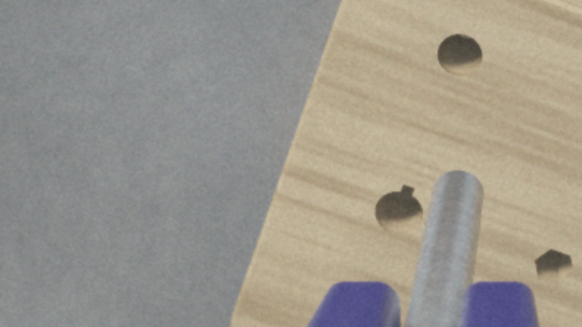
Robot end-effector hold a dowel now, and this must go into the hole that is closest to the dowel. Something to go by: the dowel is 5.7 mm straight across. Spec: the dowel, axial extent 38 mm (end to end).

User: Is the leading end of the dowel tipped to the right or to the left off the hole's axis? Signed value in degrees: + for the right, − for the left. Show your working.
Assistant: Leading end at (458, 191)
20 mm back along its center line: (442, 288)
If it were straight, that would be at (438, 288)
The difference has a component of 3.7 px to the right
At about 10.55 px/mm, that's 3.7 / 10.55 = 0.4 mm
Its rear end leans asin(0.4 / 20) = 1° that way, so its leading end points to the left
=> -1
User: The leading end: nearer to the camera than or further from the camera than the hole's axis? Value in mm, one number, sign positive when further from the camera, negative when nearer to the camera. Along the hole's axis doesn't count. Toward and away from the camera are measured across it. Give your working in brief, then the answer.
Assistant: Leading end at (458, 191), hole at (459, 55)
Gap along the axis ≈ 42.8 mm
Pushed straight in, it lands at (487, 50)
Its miss has a component of 11.1 px nearer to the camera
Scale that way ≈ 6.62 px/mm
Offset = 11.1 / 6.62 = 1.7 mm
=> -1.7
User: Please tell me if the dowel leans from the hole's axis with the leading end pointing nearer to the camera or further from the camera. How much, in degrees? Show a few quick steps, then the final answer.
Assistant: If it were straight, the dowel would be seen about 28° from end-on
It's seen about 28° from end-on
Its rear end leans 28 - 28 = 0°
=> 0°
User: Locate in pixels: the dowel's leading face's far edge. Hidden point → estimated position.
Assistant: (454, 209)
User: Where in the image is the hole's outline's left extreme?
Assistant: (437, 50)
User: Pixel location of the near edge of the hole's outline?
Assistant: (464, 34)
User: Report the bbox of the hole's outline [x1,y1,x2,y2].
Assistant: [437, 34, 482, 76]
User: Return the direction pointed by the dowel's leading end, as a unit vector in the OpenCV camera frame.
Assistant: [0.00, -0.34, 0.94]
